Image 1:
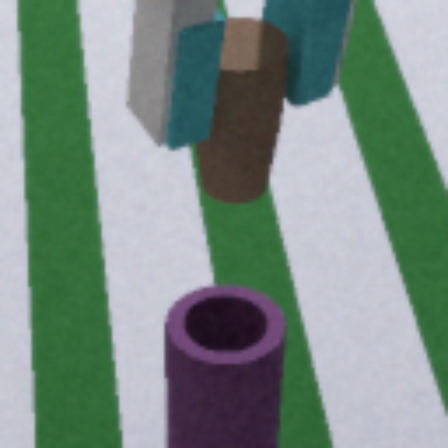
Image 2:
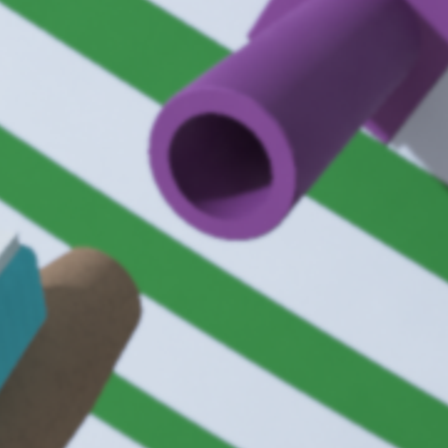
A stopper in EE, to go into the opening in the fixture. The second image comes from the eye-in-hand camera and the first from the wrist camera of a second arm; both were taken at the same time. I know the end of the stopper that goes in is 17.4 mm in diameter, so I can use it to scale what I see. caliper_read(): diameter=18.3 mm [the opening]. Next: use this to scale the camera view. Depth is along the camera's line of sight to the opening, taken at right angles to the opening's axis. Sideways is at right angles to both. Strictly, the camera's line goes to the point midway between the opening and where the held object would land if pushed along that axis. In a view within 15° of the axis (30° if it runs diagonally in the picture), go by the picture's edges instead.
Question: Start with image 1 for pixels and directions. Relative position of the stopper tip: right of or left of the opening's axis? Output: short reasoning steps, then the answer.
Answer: Tip at [234, 183], opening at [225, 323]
Gap along the axis ≈ 38.7 mm
Pushed straight in, it lands at [229, 324]
Its miss has a component of 4.0 px right
Scale that way ≈ 4.62 px/mm
Offset = 4.0 / 4.62 = 0.9 mm
Answer: right
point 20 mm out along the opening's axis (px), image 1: [227, 253]
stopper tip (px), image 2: [96, 294]
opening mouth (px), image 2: [219, 167]
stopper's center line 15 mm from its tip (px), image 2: [32, 363]
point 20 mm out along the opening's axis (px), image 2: [159, 226]
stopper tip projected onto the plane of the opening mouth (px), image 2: [224, 165]
